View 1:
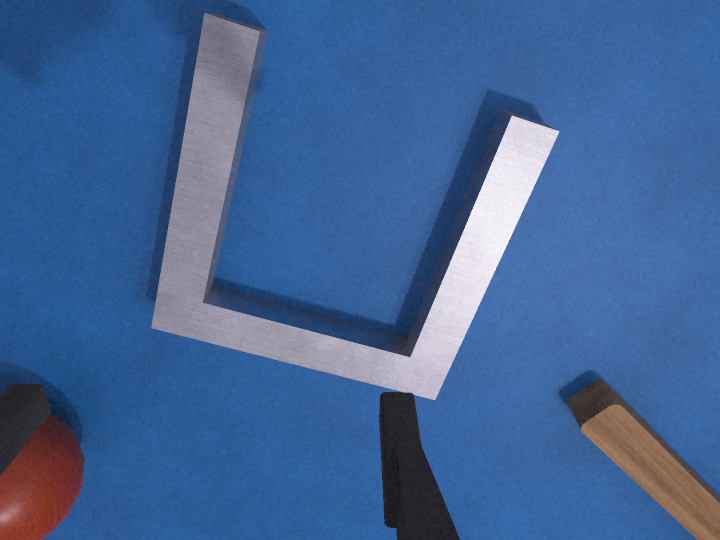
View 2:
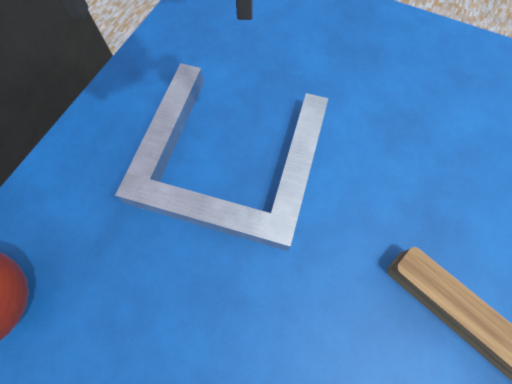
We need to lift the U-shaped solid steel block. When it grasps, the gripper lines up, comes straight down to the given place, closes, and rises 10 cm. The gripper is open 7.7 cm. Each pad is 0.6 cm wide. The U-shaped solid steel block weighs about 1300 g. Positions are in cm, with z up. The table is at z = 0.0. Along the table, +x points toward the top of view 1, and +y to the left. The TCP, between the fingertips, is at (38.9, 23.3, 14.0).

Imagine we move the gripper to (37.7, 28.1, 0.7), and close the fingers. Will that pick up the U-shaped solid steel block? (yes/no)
no

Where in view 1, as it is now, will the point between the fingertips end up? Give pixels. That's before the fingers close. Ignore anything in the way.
(184, 241)

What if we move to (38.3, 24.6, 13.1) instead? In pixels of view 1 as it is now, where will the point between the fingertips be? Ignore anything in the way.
(176, 397)

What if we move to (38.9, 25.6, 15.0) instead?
(95, 432)
